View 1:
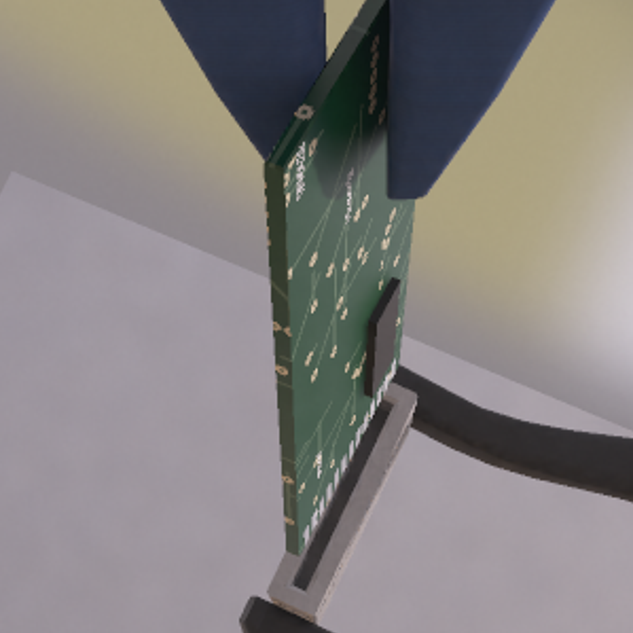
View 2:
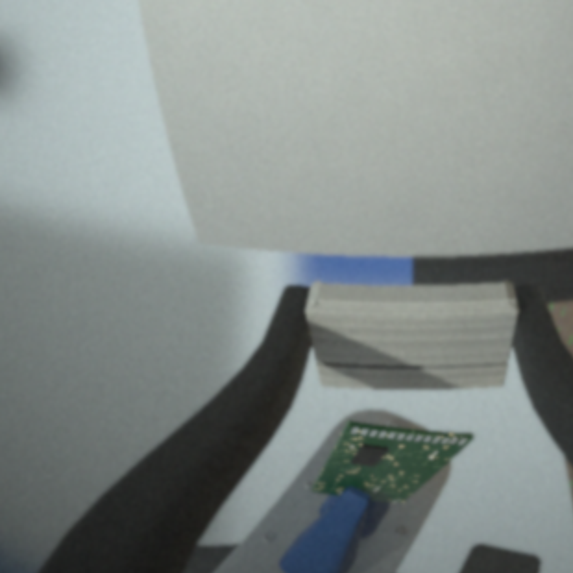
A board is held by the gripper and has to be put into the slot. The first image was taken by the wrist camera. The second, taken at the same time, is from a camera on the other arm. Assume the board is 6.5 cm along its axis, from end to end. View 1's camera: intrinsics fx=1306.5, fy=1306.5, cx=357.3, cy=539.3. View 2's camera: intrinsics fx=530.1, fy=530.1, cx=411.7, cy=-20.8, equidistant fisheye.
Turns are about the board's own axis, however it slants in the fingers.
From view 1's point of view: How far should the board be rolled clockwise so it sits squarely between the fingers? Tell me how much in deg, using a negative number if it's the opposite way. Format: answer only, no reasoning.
-24.5
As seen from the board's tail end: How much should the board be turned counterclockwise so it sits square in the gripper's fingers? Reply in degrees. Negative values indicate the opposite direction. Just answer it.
24.5
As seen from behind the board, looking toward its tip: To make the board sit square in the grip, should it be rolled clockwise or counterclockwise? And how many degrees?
counterclockwise, 24.5 deg
